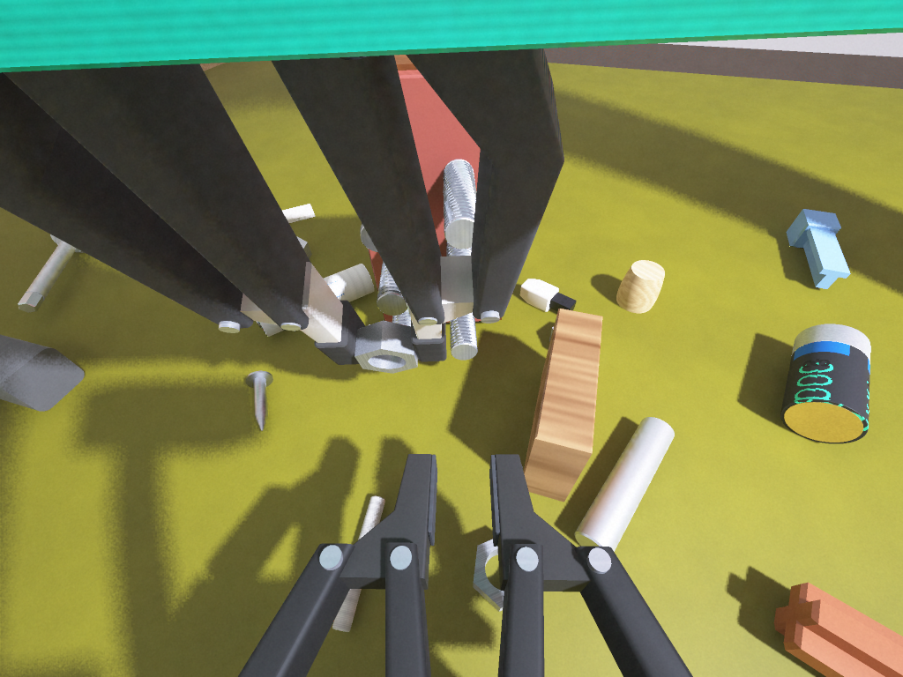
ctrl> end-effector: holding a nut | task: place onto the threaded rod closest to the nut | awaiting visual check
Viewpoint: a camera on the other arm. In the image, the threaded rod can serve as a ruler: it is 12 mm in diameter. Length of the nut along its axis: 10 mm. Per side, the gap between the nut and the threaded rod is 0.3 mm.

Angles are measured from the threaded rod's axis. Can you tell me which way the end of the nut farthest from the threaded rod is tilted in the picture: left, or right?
Right

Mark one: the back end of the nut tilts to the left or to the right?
right

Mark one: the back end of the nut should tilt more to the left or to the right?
left

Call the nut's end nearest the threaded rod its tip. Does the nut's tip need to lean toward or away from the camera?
It needs to lean away from the camera.
